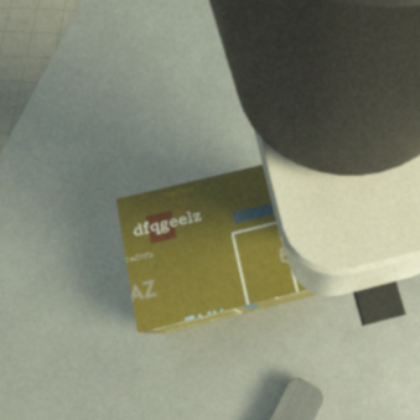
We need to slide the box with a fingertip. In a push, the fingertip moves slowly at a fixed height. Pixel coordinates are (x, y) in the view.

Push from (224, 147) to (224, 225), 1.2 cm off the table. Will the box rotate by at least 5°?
No.
